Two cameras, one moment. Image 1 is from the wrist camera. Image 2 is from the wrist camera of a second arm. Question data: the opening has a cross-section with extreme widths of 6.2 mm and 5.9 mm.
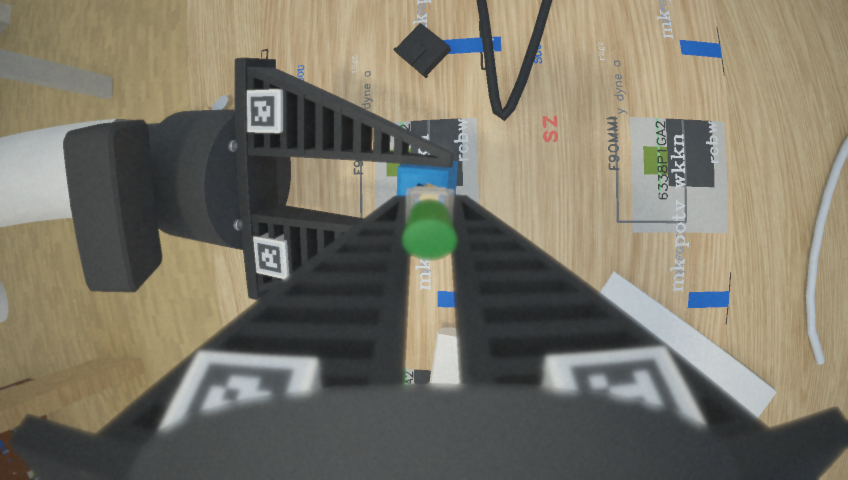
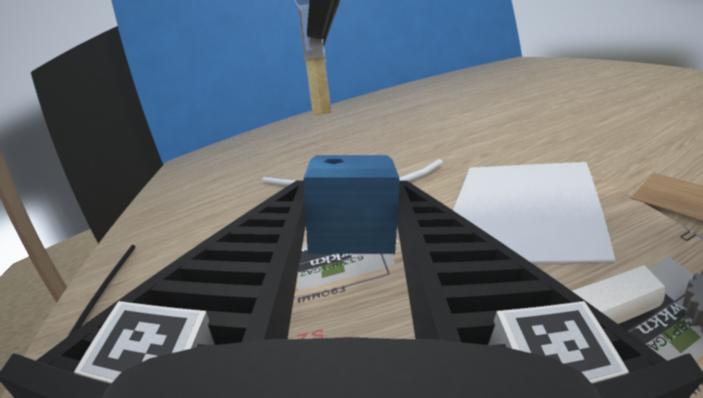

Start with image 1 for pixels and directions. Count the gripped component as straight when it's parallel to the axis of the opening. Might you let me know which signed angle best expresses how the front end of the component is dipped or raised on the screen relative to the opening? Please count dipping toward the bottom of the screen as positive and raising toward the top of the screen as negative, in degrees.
+7°
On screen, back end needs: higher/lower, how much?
Lower, 7°
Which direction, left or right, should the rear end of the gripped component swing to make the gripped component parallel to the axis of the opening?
left
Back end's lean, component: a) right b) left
a
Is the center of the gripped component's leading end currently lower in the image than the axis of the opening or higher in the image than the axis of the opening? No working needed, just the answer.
higher
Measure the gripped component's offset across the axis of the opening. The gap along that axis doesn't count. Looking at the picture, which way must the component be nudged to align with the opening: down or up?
Down
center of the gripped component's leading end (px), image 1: (429, 191)
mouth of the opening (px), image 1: (420, 192)
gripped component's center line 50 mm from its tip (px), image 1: (429, 216)
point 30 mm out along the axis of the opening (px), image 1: (397, 215)
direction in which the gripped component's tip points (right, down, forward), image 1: [0.01, -0.21, 0.98]
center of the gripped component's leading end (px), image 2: (322, 114)
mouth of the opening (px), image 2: (334, 161)
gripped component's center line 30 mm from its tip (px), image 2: (309, 16)
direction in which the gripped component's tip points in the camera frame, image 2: [0.13, 0.97, 0.18]
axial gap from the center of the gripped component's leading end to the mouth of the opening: 12.8 mm
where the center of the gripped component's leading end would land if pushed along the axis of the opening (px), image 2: (323, 156)
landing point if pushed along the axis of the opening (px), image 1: (437, 183)
